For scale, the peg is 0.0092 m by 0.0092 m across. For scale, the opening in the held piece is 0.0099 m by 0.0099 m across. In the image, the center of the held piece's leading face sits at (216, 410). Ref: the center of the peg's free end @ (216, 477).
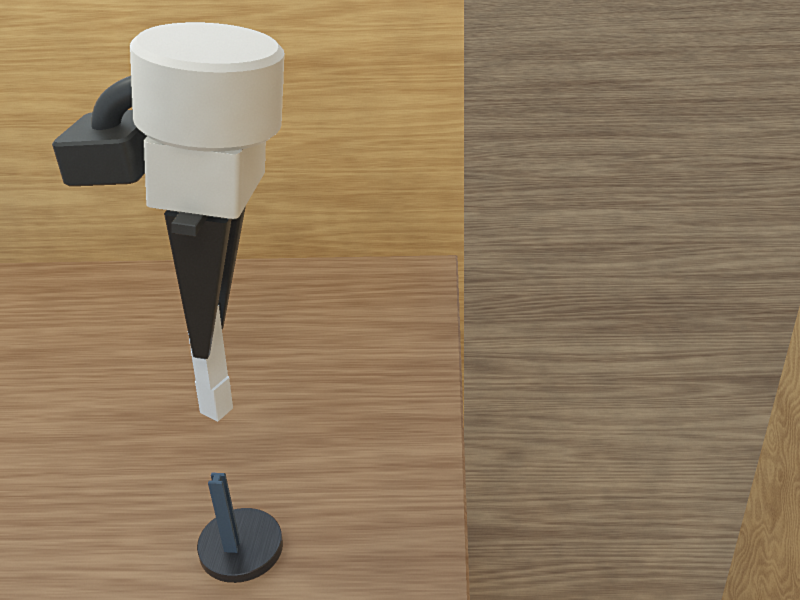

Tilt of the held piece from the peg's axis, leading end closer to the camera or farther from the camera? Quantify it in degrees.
farther, 2°

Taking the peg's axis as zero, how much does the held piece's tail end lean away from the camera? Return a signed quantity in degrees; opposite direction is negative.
-2

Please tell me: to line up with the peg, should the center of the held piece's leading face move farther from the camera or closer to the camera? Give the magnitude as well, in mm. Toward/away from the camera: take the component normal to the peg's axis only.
farther, 3 mm

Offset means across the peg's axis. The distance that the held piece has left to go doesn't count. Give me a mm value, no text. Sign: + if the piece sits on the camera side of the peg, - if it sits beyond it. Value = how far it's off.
3

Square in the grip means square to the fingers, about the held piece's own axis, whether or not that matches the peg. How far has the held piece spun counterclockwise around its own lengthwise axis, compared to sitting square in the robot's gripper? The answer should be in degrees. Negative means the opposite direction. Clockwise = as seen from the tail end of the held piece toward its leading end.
-27

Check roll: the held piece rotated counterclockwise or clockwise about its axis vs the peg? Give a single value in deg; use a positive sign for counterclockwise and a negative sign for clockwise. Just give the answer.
-26
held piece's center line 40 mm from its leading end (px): (209, 359)
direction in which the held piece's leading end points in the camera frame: [-0.01, 0.79, 0.61]
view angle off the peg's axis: 44°
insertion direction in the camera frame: [0.04, 0.80, 0.60]
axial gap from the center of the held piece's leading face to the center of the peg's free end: 59 mm
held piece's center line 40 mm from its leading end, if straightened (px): (205, 359)
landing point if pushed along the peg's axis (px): (231, 477)
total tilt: 3°
